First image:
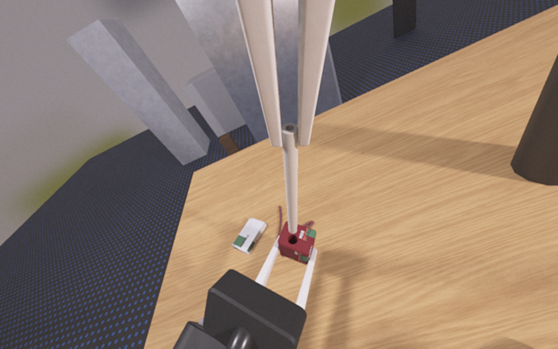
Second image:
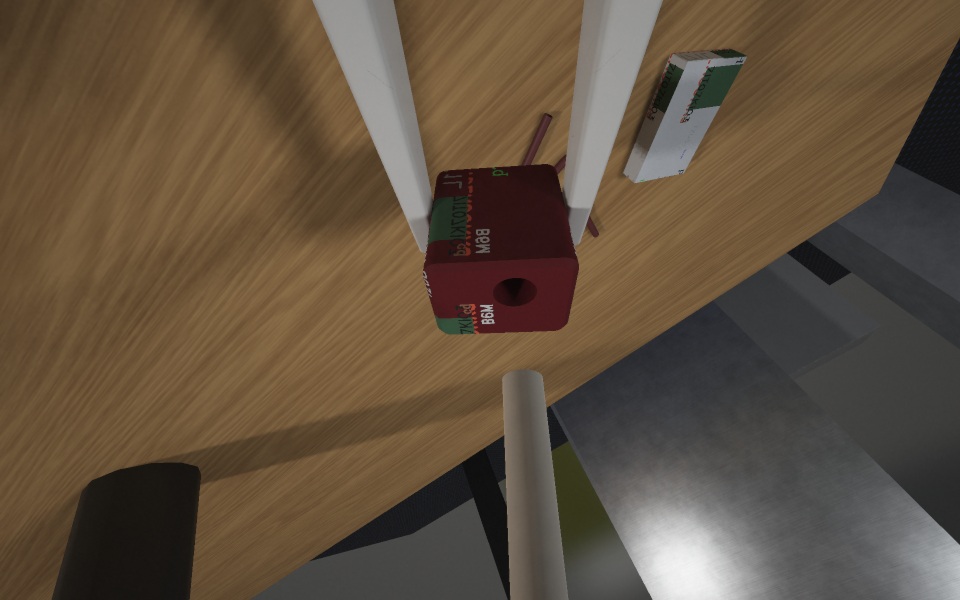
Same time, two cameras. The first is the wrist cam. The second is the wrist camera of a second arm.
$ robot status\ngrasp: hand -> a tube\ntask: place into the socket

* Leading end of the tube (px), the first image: x=292, y=229
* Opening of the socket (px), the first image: x=292, y=239
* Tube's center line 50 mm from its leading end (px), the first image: x=292, y=206
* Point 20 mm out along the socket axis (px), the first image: x=292, y=232
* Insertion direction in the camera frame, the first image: [0.07, 0.60, 0.80]
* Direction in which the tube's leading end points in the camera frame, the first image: [0.07, 0.60, 0.80]
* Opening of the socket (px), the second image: x=514, y=292
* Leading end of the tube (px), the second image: x=522, y=378
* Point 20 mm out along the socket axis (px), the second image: x=519, y=360
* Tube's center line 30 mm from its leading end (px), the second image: x=534, y=539
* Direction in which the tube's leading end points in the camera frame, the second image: [0.01, -0.78, 0.63]
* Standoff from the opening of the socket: 23.4 mm
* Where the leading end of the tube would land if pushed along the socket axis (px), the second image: x=516, y=298
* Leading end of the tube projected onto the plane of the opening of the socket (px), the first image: x=293, y=237
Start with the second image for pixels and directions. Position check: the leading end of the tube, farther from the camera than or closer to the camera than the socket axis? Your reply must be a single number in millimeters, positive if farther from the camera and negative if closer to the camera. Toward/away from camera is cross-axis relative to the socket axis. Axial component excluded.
2.3
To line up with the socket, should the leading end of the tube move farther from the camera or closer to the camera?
Closer
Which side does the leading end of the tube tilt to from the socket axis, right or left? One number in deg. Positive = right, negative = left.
0
